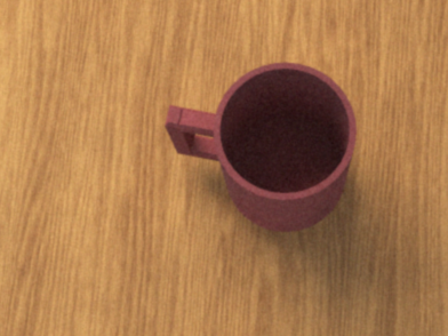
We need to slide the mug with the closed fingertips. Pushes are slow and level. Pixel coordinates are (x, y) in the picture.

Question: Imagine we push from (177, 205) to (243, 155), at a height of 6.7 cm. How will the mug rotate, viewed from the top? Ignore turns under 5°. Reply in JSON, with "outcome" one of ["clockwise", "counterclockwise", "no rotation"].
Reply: {"outcome": "no rotation"}
